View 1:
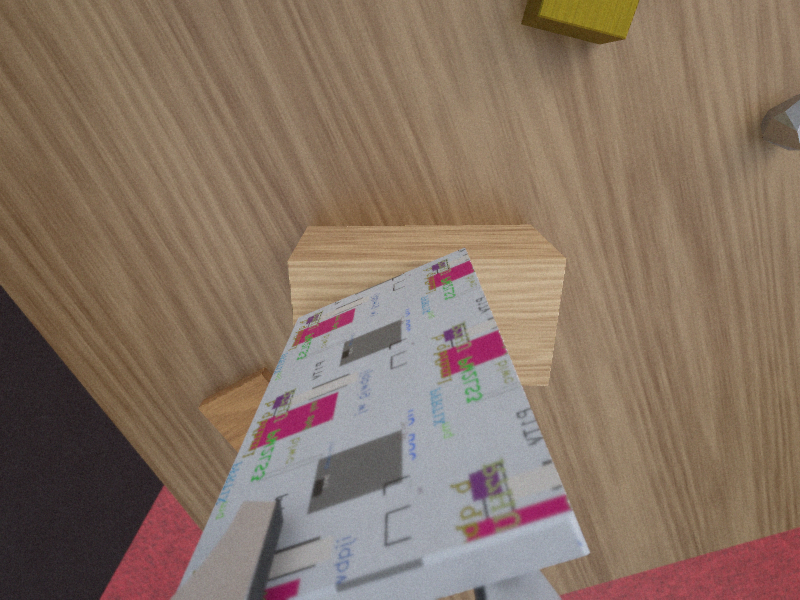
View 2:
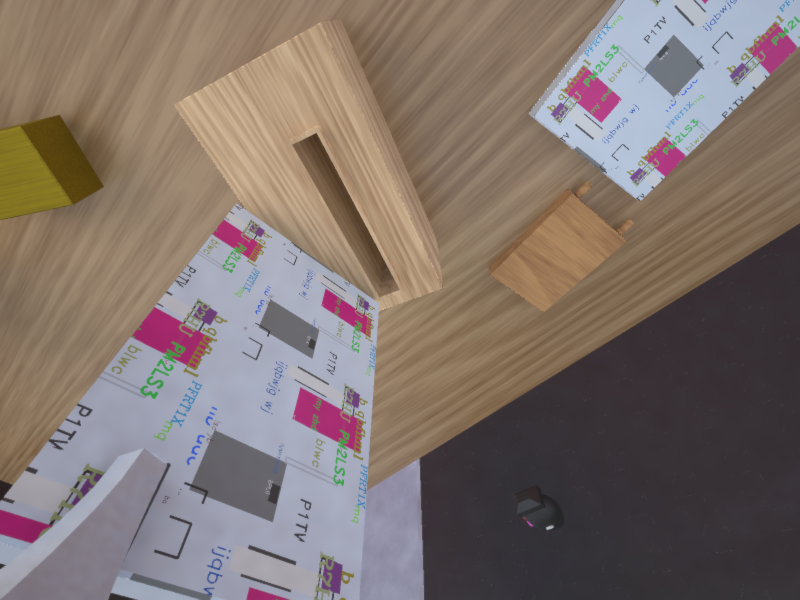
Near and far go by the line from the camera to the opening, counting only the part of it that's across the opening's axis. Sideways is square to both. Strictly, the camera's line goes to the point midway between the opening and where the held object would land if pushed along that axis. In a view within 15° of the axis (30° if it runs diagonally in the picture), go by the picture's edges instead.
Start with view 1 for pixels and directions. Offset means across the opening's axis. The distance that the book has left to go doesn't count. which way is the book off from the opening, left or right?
left
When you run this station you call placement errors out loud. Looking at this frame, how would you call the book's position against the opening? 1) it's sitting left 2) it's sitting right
1
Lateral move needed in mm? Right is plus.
8 mm
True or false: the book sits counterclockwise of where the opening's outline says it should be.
True.
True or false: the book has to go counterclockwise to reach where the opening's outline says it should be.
False.
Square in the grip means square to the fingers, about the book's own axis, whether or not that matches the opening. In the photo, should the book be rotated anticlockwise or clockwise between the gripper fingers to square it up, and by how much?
It should be rotated 24° clockwise between the fingers.
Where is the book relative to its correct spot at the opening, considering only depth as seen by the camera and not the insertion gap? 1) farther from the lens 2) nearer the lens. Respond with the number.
2
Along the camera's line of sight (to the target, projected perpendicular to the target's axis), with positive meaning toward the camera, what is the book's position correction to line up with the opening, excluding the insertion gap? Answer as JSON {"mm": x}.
{"mm": -26}
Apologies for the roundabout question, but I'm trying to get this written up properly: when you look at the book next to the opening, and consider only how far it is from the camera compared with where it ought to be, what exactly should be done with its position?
Move it farther from the camera
